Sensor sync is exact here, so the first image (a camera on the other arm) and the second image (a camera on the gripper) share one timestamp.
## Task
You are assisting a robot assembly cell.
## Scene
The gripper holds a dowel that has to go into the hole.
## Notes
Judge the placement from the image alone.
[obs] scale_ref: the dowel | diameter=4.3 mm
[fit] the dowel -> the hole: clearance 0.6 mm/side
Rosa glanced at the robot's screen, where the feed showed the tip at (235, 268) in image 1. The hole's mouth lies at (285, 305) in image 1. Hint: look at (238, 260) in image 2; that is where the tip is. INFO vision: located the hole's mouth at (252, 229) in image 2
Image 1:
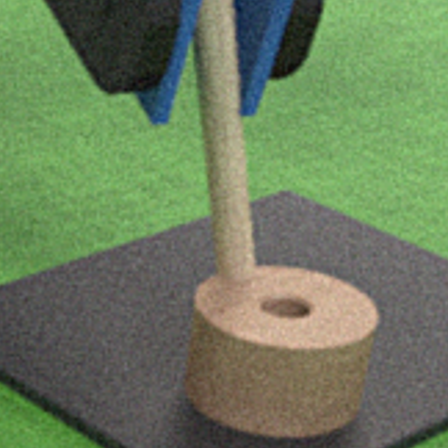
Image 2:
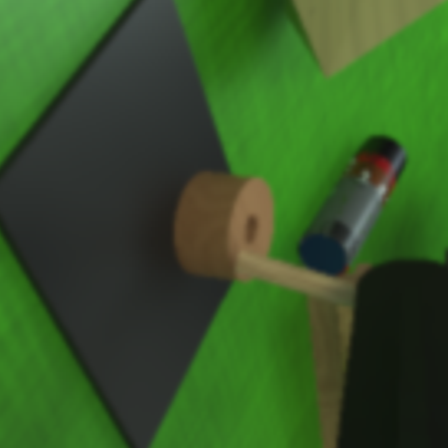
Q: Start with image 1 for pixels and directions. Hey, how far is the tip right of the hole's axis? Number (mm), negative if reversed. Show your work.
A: Tip at (235, 268), hole at (285, 305)
Gap along the axis ≈ 0.9 mm
Pushed straight in, it lands at (234, 275)
Its miss has a component of 55.1 px left
Scale that way ≈ 9.01 px/mm
Offset = 55.1 / 9.01 = 6.1 mm
Answer: -6.1
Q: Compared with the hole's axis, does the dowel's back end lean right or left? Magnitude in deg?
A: 9° left
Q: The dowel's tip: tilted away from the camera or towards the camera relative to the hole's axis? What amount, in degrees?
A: 20° away
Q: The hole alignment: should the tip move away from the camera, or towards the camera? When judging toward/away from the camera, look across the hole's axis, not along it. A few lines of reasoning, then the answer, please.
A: Image 1: tip at (235, 268), hole at (285, 305)
Image 2: tip at (238, 260), hole at (252, 229)
Let g be the gap along the axis, d the offset away from image 1's camera, and s the offset to the right in image 1
s ≈ -6.1 mm
In image 1 it looks 3.5 mm out along the axis: 0.9 g + 0.44 d + 0.01 s = 3.5
In image 2 it looks -1.7 mm out along the axis: 0.91 g - 0.41 d + 0.01 s = -1.7
Solving: g = 1.0 mm, d = 6.1 mm
Answer: Towards
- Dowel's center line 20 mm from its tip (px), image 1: (222, 129)
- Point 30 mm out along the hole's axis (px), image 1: (329, 38)
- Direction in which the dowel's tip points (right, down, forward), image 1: [0.22, 0.62, 0.75]
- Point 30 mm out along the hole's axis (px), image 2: (403, 249)
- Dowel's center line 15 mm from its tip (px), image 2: (316, 284)
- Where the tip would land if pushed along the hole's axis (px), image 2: (233, 259)
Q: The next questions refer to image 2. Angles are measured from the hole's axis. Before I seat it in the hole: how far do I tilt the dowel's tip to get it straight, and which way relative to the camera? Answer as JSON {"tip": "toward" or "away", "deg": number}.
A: {"tip": "away", "deg": 19}
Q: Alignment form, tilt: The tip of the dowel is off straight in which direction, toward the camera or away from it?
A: The tip is off straight by 19° toward the camera.
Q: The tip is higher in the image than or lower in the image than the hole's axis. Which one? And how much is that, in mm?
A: 6.1 mm lower
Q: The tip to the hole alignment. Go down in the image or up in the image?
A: Up
